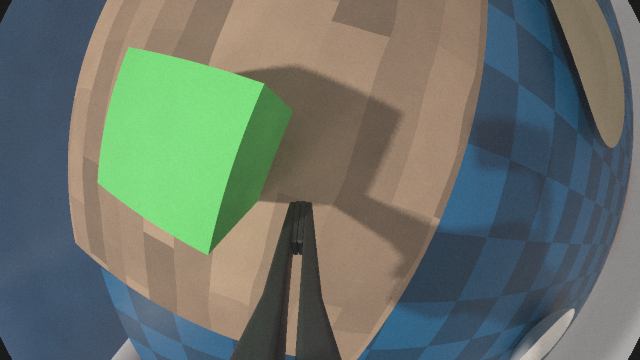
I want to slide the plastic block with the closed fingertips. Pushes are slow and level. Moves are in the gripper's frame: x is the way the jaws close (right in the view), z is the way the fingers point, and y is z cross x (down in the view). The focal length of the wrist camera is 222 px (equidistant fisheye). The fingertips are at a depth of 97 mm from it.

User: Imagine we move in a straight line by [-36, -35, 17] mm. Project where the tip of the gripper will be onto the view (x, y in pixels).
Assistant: [221, 121]

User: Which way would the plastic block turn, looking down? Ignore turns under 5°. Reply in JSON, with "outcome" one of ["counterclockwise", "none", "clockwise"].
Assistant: {"outcome": "counterclockwise"}
